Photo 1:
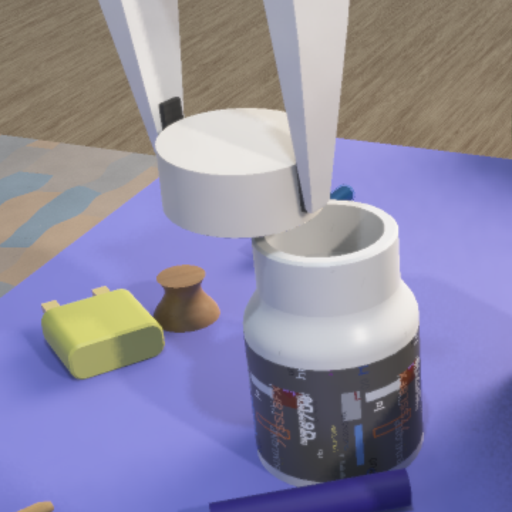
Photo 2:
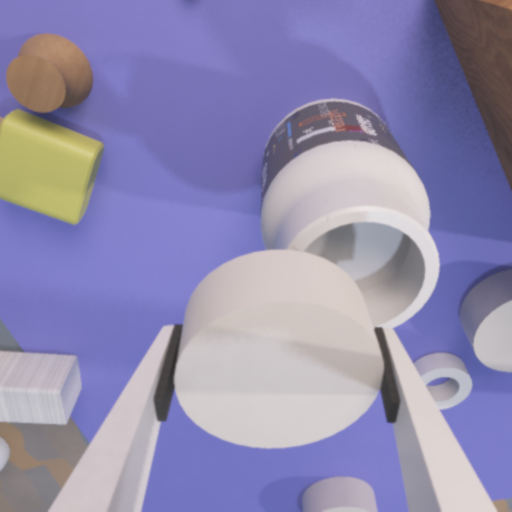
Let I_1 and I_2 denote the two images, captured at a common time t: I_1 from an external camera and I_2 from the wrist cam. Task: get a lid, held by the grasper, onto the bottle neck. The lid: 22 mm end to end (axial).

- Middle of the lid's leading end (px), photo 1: [244, 201]
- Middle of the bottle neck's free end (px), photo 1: [325, 229]
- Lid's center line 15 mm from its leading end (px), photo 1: [241, 160]
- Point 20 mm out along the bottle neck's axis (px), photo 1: [320, 175]
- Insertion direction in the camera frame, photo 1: [0.00, 0.87, 0.50]
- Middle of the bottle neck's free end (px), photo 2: [359, 279]
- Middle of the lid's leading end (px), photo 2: [276, 325]
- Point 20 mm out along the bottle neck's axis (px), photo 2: [370, 323]
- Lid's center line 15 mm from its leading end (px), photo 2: [279, 362]
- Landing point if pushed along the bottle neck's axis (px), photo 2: [276, 306]
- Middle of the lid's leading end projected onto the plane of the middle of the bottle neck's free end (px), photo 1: [247, 224]

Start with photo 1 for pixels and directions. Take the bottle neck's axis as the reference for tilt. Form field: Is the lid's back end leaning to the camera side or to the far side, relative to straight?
The back end leans 2° to the camera side.

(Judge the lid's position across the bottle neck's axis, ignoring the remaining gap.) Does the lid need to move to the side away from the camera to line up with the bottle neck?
No

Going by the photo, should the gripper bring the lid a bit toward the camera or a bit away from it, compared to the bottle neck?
A bit toward the camera, 8.9 mm.

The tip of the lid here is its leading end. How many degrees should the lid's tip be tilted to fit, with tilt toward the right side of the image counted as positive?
2°

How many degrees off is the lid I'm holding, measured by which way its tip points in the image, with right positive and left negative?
-2°

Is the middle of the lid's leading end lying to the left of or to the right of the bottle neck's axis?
Left

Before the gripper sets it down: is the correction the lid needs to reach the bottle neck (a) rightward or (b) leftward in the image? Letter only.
a
